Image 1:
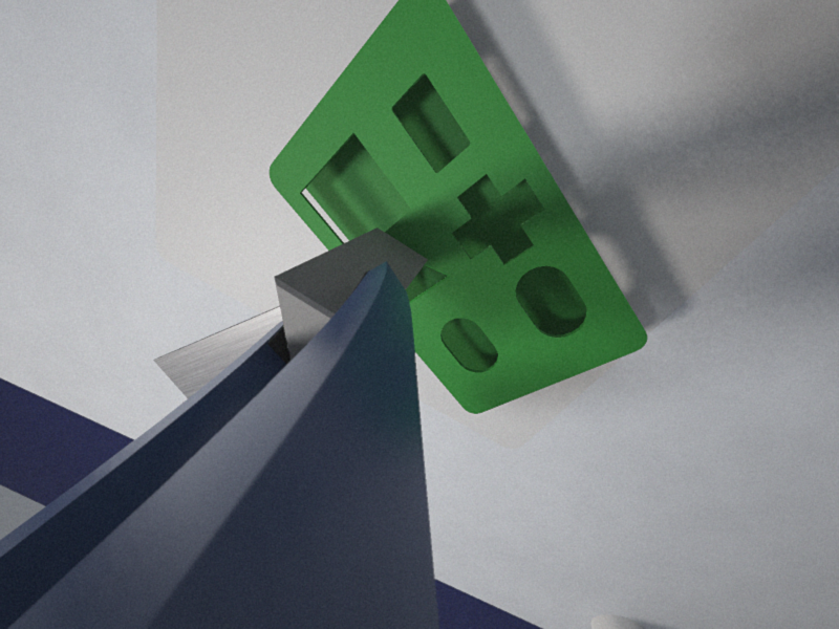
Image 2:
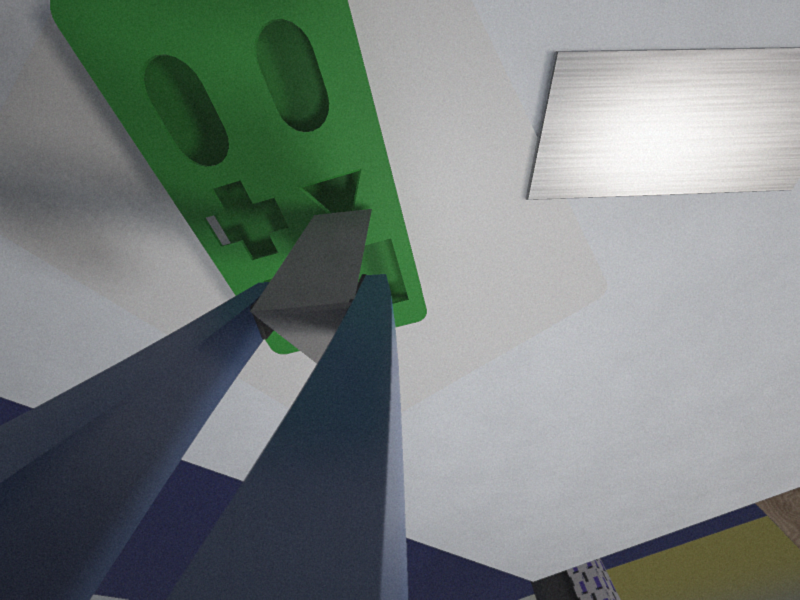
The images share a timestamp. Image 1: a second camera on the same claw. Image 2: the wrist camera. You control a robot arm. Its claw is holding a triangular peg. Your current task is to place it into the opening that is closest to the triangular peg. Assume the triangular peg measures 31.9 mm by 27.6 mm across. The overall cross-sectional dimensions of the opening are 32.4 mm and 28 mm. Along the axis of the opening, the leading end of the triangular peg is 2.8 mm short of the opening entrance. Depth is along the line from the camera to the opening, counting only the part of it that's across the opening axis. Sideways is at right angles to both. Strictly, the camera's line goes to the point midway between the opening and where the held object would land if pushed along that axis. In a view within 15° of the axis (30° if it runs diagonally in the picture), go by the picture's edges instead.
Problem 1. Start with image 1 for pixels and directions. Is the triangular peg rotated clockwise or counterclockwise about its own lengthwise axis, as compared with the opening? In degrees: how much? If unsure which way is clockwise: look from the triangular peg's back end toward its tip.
8.5° clockwise
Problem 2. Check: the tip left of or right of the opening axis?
Left
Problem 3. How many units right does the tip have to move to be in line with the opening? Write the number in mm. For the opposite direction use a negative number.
11
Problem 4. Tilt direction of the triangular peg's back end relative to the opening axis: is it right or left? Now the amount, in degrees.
1.1° right
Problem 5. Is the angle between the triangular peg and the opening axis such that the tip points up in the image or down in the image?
Down
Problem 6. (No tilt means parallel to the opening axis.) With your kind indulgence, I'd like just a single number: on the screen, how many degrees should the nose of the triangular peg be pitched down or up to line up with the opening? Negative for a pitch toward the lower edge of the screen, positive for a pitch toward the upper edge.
+3.2°
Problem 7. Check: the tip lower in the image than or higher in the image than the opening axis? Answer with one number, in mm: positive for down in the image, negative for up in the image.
-13
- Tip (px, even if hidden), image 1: [395, 257]
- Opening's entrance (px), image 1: [415, 278]
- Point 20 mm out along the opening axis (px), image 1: [406, 292]
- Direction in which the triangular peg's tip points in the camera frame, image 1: [0.21, -0.40, 0.89]
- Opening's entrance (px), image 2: [336, 197]
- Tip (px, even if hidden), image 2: [346, 227]
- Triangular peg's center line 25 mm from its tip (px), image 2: [340, 245]
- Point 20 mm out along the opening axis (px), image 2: [331, 206]
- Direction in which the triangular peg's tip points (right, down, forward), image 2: [-0.02, -0.57, 0.82]
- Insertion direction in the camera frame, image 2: [-0.06, -0.53, 0.85]
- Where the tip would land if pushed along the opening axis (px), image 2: [347, 225]
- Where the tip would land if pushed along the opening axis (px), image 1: [396, 255]
